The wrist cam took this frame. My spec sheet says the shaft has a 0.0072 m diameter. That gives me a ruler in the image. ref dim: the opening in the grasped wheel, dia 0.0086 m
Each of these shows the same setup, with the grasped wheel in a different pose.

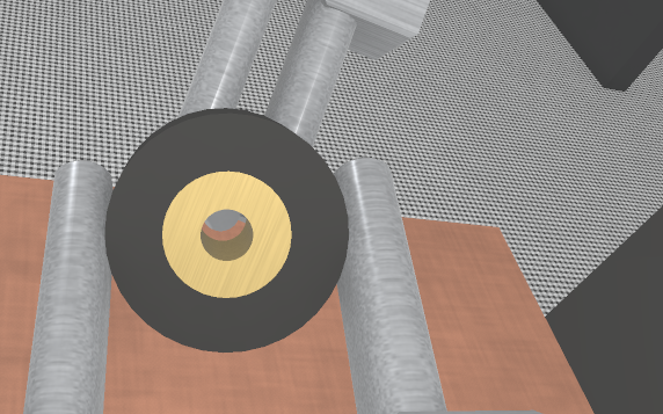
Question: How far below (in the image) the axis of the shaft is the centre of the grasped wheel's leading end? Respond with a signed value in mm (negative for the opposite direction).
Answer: 0
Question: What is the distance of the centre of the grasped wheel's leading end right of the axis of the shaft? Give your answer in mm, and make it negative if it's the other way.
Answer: 0
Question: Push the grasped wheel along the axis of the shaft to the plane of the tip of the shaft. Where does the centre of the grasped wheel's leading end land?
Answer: [220, 210]
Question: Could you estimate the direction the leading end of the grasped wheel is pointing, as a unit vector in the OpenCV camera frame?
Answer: [0.00, -0.12, 0.99]

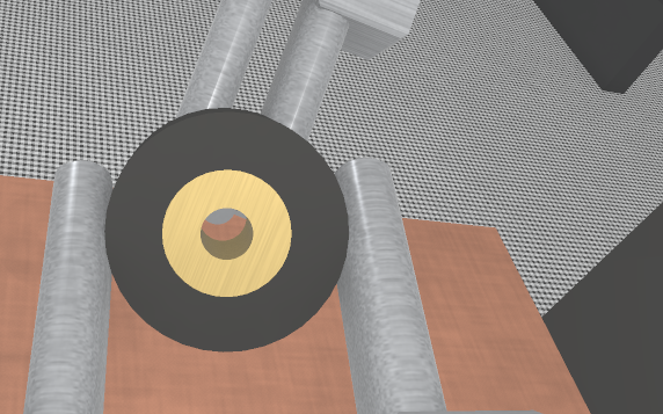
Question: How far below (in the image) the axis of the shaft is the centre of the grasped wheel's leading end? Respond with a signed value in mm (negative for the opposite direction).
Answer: 0
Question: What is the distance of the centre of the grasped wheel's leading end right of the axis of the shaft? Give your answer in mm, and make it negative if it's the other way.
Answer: 0
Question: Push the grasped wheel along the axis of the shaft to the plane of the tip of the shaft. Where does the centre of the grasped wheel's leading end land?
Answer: [219, 205]
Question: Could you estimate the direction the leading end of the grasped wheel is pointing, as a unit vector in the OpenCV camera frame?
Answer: [0.00, -0.10, 0.99]

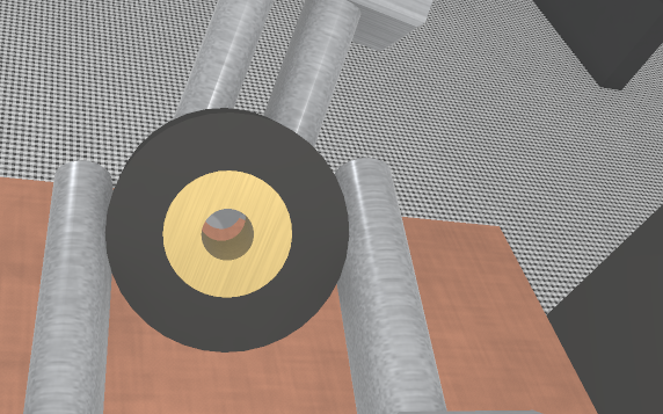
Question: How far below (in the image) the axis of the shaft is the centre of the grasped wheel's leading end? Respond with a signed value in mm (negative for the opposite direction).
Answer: 1
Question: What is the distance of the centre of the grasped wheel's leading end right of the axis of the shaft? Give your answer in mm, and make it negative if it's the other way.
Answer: 0
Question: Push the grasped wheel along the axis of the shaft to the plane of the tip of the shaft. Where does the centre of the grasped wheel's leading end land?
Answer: [221, 216]
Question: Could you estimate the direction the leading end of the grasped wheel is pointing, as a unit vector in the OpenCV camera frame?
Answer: [-0.02, -0.11, 0.99]
